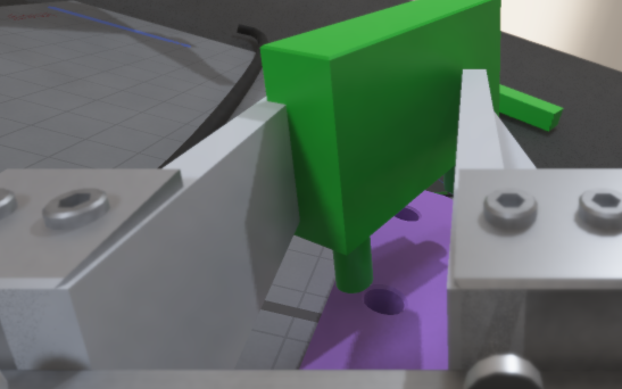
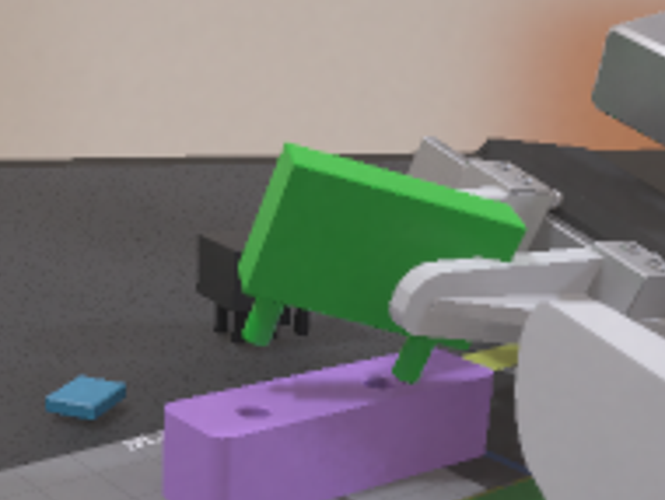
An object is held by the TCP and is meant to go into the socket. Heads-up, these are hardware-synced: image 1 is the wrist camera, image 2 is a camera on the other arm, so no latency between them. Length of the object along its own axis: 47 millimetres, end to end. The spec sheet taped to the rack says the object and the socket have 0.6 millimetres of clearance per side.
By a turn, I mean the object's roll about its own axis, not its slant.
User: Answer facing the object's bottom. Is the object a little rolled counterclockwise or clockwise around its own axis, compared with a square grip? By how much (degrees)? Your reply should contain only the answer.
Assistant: 28 degrees counterclockwise
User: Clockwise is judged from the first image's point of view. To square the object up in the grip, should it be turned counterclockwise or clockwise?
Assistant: counterclockwise
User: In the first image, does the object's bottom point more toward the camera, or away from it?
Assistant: away
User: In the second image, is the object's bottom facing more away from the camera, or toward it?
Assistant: away
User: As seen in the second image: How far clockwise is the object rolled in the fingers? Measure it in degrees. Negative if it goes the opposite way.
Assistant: 28
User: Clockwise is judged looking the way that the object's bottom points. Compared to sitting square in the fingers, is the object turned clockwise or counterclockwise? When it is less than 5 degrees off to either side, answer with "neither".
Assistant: clockwise
